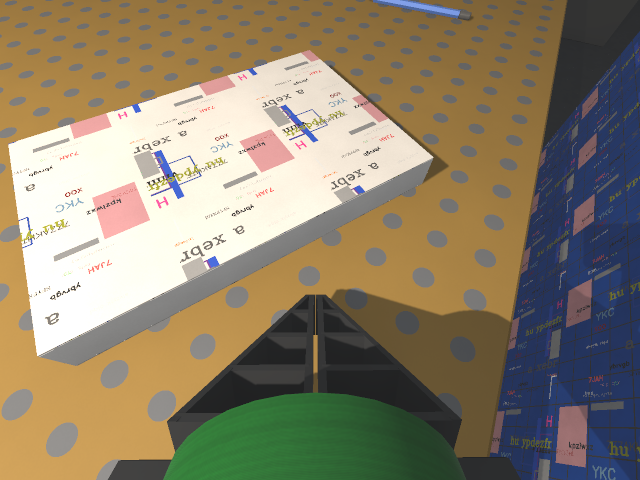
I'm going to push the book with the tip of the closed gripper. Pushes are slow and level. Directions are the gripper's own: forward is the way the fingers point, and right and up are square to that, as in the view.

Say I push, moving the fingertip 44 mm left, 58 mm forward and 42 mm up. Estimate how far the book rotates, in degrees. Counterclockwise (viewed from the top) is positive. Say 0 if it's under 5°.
0

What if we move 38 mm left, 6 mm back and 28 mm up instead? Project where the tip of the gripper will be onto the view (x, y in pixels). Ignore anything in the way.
(224, 258)

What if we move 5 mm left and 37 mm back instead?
(302, 363)

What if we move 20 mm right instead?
(358, 304)
